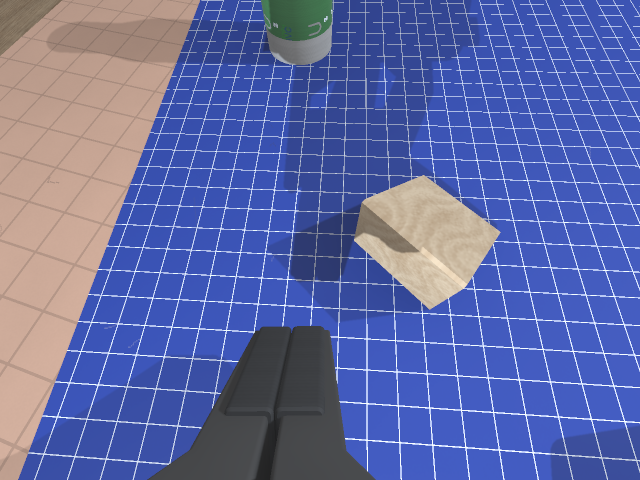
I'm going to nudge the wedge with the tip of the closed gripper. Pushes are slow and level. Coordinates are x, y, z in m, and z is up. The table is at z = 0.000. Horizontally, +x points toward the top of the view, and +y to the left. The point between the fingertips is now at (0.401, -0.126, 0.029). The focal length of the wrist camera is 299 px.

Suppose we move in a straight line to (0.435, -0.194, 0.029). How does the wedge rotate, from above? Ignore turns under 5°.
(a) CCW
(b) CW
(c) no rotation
a
